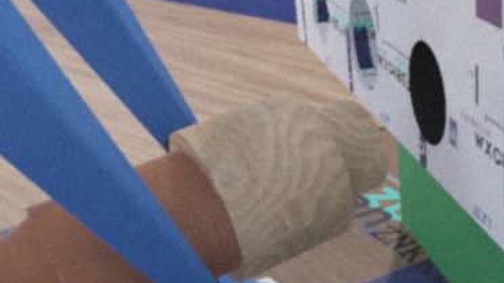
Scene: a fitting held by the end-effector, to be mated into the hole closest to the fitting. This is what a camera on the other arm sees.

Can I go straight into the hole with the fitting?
No. Tilt the fitting's back end 12 degrees toward the top of the picture and 11 degrees away from the viewer, pivoting on its leading end. Move the fitting 8.7 mm toward the top of the picture and 10.2 mm toward the viewer. Then push it straight in.
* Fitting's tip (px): (362, 141)
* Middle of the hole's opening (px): (426, 93)
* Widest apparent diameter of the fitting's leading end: 89 px
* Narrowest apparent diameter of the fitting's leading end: 36 px
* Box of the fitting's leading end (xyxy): [339, 99, 388, 182]
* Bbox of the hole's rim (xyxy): [408, 40, 446, 145]
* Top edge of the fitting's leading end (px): (347, 99)
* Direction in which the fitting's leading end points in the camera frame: [0.79, -0.37, 0.49]
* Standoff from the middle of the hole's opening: 13.7 mm
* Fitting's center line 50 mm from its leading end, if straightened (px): (133, 179)
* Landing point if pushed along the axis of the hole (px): (418, 132)
